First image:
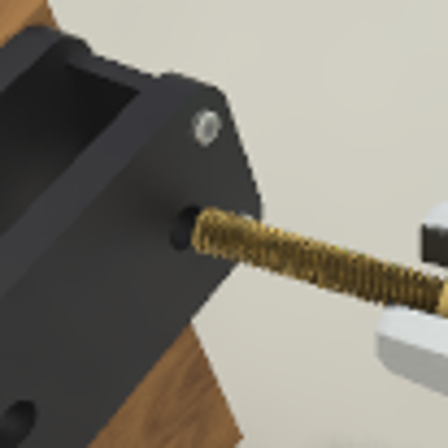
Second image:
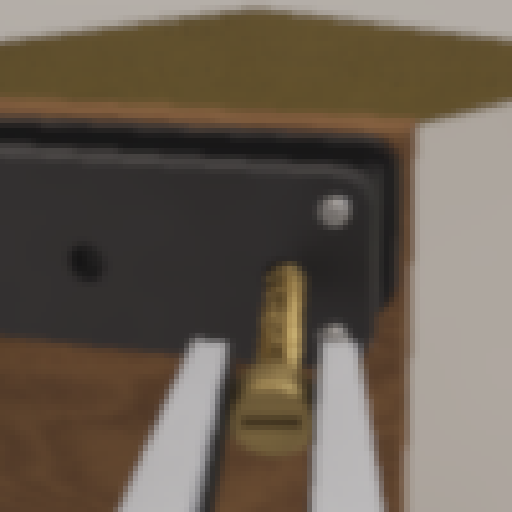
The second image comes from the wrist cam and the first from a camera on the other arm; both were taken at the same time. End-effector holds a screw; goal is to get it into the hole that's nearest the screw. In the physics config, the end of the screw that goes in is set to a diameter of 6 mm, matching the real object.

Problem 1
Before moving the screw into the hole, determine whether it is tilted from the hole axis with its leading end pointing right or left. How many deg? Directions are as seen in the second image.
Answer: 11° left

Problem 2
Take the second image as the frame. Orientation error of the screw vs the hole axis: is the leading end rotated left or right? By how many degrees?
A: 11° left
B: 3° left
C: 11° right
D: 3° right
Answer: A

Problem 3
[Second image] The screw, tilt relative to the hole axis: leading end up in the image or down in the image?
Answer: Up
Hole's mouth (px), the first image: (186, 227)
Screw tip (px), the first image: (201, 228)
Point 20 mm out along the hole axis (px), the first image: (312, 282)
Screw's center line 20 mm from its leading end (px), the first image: (346, 271)
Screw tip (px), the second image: (287, 284)
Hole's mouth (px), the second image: (284, 279)
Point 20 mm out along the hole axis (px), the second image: (249, 324)
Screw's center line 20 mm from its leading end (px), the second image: (279, 349)
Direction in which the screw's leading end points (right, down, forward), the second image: [0.00, -0.35, 0.94]
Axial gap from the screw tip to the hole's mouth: 1.8 mm
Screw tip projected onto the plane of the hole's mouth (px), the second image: (289, 280)
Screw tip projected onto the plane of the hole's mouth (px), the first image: (190, 223)

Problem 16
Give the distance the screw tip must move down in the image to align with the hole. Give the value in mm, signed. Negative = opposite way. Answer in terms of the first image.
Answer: +0.8

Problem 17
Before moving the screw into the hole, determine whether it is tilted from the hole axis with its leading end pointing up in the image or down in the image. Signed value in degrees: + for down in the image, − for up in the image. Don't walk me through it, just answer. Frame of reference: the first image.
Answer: +6

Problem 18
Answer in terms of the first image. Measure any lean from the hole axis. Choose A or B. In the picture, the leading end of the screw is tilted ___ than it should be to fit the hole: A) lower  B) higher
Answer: A

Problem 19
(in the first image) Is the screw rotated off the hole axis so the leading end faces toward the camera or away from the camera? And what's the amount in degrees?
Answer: 12° toward

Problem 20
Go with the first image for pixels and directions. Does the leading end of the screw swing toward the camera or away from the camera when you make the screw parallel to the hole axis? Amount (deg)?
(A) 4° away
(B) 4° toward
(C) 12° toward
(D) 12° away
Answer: D
